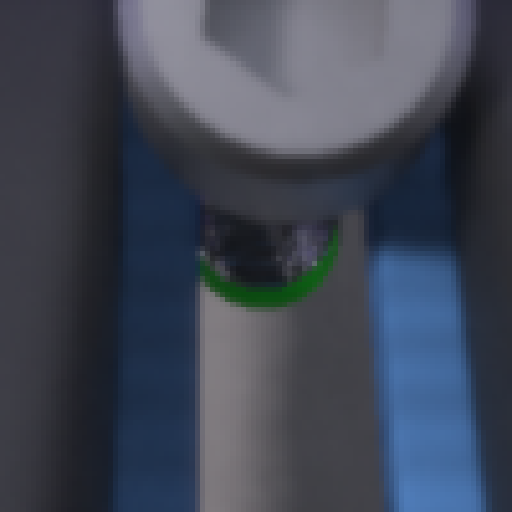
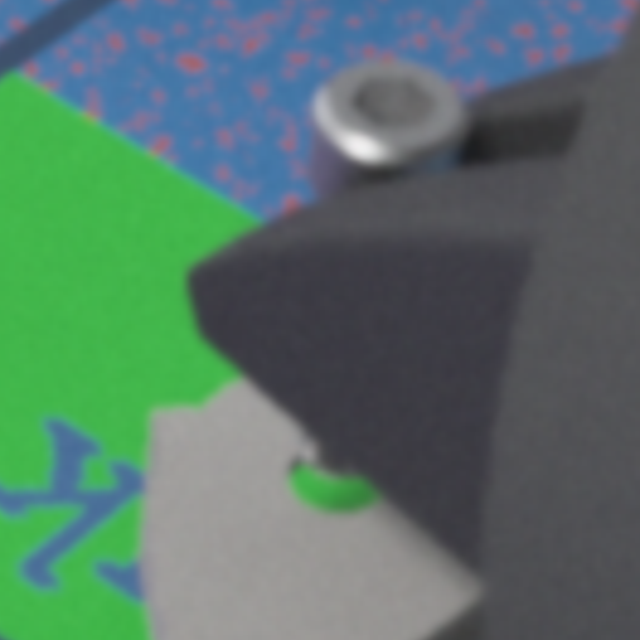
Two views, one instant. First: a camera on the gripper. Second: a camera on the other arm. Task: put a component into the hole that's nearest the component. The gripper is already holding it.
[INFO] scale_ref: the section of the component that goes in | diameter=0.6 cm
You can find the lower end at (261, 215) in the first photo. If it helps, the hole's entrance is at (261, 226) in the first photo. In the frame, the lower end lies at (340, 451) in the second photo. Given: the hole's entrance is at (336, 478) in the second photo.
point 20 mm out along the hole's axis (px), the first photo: (278, 111)
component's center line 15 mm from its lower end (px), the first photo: (275, 129)
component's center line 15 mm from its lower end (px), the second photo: (365, 285)
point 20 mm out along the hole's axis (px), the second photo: (369, 258)
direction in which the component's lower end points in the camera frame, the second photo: [-0.04, 0.66, 0.75]
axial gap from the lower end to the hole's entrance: 0.27 cm
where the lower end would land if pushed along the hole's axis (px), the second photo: (336, 479)
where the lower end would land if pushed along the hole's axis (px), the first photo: (259, 228)
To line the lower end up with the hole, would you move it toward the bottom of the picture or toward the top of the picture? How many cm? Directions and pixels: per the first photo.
0.00 cm
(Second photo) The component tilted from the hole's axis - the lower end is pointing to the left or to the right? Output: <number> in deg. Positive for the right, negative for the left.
-0.1
